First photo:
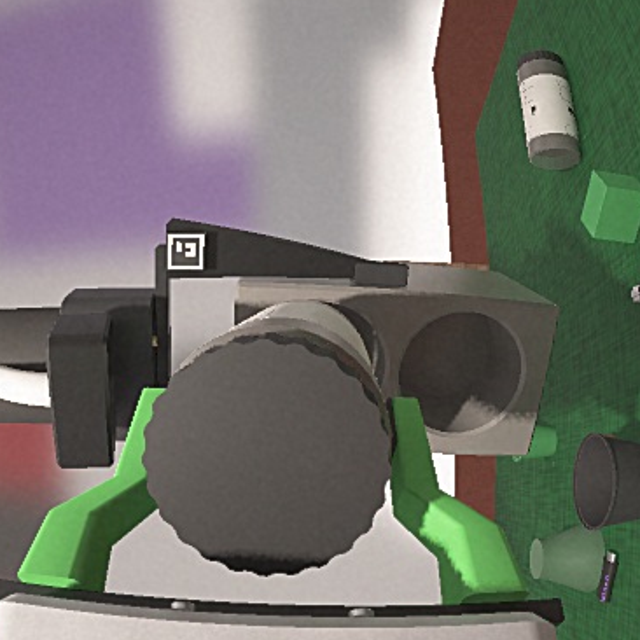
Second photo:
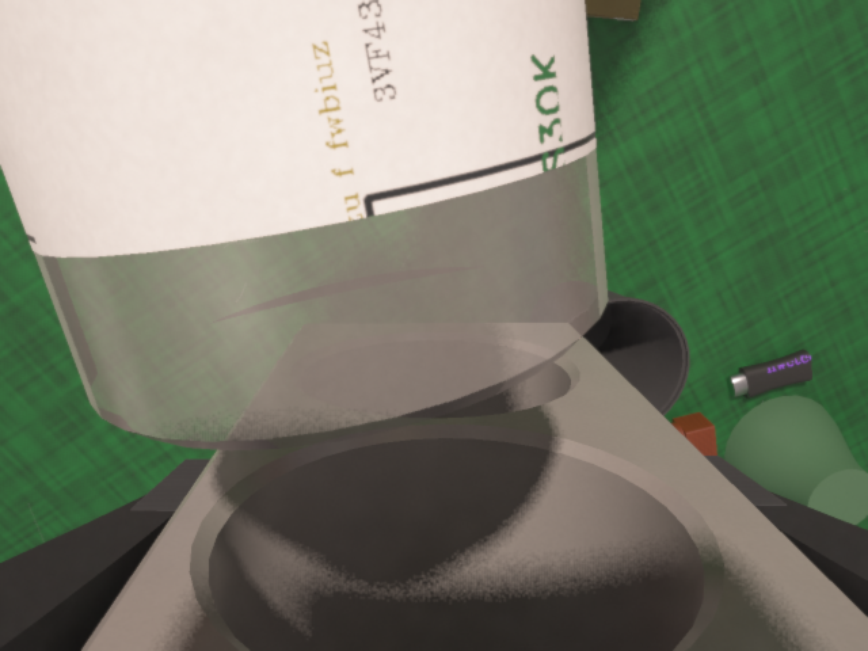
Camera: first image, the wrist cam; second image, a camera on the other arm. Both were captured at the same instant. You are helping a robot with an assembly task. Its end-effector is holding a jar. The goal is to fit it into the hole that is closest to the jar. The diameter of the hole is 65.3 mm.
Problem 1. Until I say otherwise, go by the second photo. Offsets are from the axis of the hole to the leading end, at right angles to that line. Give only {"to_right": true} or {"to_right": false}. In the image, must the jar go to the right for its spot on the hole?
{"to_right": true}
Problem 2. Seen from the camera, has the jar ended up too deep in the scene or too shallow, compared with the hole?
Too shallow
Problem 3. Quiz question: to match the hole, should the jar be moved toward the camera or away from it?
Away from it
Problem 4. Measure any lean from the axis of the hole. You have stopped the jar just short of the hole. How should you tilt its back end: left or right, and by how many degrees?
Right, 10°
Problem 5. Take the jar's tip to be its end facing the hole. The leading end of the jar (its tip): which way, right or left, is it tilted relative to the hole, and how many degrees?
Right, 10°
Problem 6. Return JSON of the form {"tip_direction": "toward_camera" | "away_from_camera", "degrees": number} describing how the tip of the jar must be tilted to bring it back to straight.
{"tip_direction": "toward_camera", "degrees": 5}
